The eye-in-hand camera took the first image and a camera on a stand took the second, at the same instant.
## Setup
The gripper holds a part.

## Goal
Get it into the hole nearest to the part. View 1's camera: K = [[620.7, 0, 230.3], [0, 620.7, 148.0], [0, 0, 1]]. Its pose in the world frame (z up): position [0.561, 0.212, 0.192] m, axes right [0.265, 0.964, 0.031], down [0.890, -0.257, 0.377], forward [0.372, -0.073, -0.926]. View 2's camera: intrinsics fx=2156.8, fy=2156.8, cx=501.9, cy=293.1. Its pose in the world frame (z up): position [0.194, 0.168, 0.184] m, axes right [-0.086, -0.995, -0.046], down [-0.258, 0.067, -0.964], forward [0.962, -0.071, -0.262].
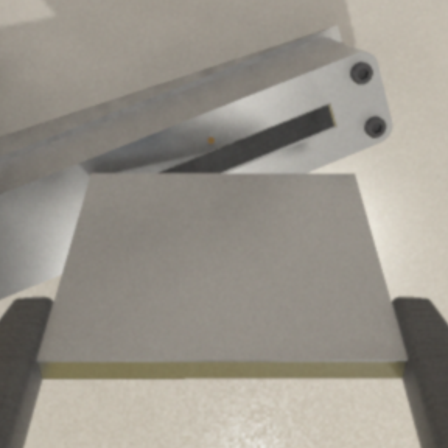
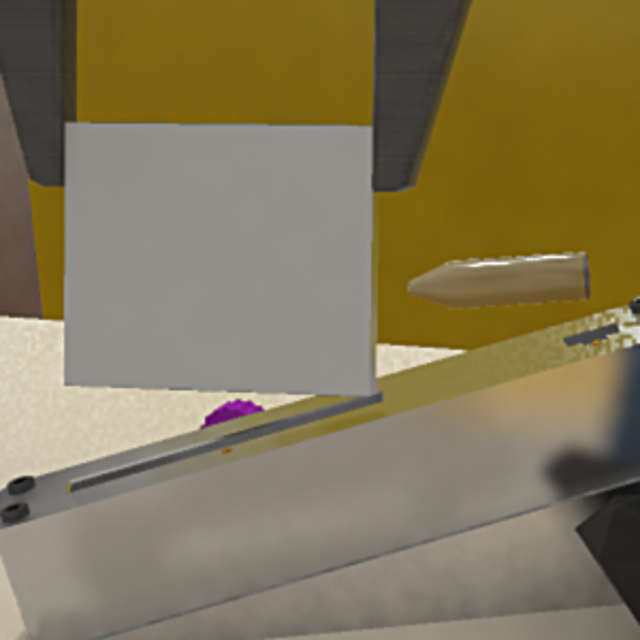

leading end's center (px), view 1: [223, 181]
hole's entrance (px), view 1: [219, 162]
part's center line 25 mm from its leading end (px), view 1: [223, 251]
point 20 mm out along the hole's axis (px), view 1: [236, 189]
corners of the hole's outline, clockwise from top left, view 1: [95, 198], [329, 105], [335, 127], [105, 220]
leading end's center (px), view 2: [218, 390]
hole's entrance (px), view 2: [226, 441]
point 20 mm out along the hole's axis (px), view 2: [198, 353]
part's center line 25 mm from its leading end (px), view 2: [220, 270]
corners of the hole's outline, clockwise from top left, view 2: [70, 481], [380, 391], [382, 400], [69, 492]
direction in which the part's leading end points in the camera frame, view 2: [-0.02, 1.00, 0.05]
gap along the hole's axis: 10.8 mm
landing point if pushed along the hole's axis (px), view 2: [233, 437]
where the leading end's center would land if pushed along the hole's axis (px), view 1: [214, 167]

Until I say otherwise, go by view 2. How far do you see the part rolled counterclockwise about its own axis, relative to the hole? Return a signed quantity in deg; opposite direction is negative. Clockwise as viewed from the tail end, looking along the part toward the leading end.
-17

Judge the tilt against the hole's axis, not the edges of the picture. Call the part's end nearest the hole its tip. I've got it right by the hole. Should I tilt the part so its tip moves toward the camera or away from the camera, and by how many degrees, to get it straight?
Tip away from the camera, 11°

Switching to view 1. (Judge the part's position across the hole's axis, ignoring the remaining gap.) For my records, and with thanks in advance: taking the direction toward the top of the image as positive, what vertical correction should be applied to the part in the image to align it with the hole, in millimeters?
+1.4 mm
